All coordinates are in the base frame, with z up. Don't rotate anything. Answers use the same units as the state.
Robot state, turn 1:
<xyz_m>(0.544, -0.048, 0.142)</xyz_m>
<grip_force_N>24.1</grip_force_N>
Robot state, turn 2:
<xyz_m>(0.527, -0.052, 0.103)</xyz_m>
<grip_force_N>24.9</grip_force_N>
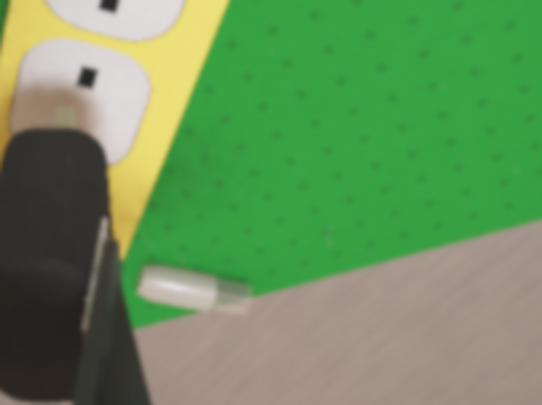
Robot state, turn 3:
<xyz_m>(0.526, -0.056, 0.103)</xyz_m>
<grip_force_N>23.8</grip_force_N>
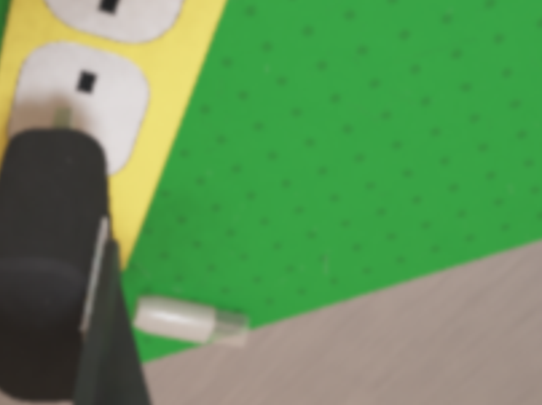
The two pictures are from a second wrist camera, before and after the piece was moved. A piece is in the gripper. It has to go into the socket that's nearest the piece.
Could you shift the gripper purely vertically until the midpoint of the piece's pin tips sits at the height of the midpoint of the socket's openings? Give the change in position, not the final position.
(0.000, 0.000, -0.021)
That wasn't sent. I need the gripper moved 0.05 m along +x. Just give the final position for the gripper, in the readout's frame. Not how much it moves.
(0.576, -0.056, 0.103)
